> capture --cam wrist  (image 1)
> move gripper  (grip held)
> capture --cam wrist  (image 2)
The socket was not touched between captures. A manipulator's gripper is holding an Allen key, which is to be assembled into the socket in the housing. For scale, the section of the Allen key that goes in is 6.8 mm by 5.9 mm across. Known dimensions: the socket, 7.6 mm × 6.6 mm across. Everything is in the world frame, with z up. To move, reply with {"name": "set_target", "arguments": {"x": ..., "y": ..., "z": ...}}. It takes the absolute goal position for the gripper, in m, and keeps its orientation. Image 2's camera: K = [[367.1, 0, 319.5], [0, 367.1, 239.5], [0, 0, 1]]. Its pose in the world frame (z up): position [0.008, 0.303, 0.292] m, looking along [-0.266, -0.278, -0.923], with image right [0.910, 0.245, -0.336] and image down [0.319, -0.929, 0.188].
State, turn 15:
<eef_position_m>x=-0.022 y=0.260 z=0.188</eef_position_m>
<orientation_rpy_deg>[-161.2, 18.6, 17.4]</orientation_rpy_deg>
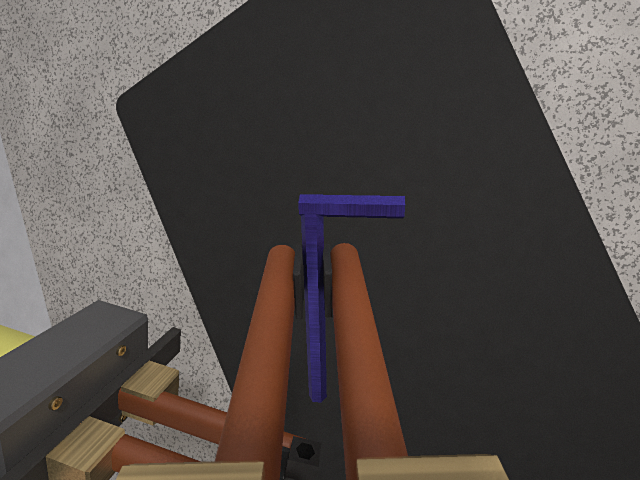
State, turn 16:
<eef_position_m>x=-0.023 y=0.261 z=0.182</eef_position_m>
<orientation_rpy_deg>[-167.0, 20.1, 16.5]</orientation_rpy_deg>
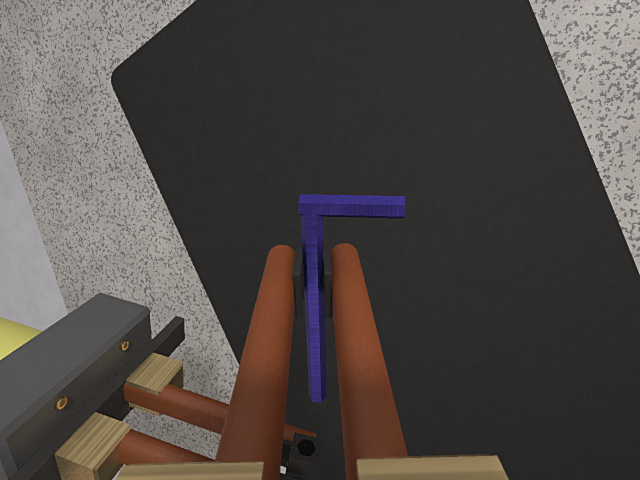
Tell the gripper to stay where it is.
{"name": "set_target", "arguments": {"x": -0.023, "y": 0.261, "z": 0.182}}

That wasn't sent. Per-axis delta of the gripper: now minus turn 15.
x=-0.001 y=0.001 z=-0.006

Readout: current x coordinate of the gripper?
-0.023 m
